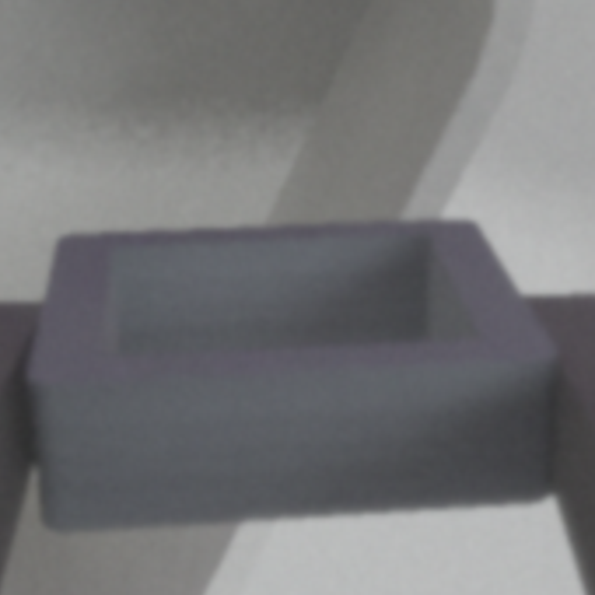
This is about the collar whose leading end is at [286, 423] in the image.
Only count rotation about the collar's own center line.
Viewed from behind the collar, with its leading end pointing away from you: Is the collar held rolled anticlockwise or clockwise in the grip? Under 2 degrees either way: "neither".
Anticlockwise
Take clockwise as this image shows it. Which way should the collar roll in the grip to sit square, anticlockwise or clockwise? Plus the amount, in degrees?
Clockwise, 3.4 degrees
